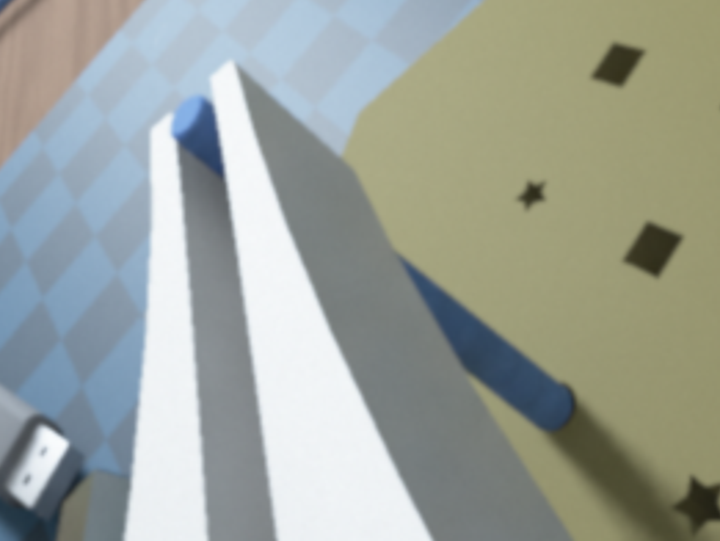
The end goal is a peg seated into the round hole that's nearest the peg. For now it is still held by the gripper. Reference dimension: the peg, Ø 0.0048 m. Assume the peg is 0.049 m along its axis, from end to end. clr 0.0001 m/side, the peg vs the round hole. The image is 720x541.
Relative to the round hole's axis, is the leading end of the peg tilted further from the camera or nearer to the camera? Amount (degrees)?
nearer, 1 degree

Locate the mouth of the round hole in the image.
x=554, y=406

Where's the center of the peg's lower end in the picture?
x=553, y=409

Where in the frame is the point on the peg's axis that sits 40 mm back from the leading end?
x=259, y=174

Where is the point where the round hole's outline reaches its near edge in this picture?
x=570, y=420

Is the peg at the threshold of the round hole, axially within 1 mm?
yes

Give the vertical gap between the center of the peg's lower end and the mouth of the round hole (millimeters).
0 mm

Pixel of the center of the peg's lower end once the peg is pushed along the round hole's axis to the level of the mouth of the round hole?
x=555, y=411

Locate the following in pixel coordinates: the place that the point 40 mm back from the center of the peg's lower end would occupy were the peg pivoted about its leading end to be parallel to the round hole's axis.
x=275, y=163

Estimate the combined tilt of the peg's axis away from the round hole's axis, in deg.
3 degrees
